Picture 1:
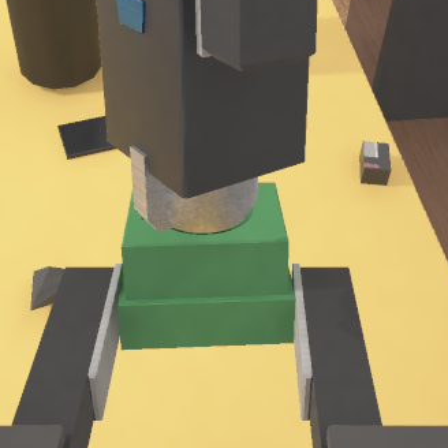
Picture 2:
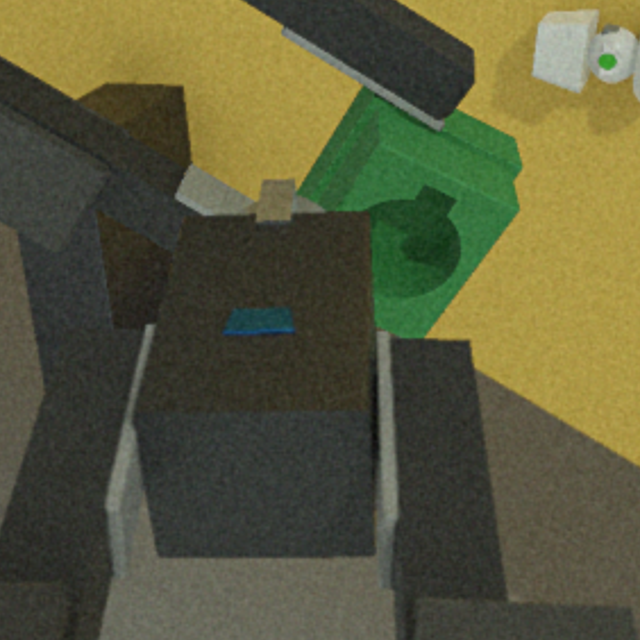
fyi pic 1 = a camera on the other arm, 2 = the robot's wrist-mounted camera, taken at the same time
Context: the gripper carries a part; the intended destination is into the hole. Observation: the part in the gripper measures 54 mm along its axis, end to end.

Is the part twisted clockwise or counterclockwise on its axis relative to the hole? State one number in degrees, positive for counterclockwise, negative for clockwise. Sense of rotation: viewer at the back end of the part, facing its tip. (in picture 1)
32
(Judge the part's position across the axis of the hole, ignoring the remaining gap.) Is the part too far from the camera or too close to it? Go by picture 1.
Too close to the camera, by 21.3 mm.
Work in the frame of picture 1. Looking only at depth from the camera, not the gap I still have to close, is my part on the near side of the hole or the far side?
It's on the near side.
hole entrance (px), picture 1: (204,210)
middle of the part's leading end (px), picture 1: (204,210)
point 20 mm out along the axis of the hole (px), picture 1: (202,122)
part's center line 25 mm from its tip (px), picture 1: (201,77)
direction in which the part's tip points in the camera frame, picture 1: [0.00, 0.91, 0.41]
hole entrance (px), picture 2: (400,250)
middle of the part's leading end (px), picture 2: (286,236)
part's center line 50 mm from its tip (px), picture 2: (260,464)
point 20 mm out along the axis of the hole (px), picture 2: (405,323)
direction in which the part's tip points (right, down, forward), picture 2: [0.06, -0.51, 0.86]
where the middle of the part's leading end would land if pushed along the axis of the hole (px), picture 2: (289,198)
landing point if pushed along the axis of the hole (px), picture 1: (205,264)
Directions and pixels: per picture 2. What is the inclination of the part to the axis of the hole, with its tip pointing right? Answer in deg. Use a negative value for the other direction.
1
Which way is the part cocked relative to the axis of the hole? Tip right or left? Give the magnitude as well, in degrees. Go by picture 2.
right, 1 deg
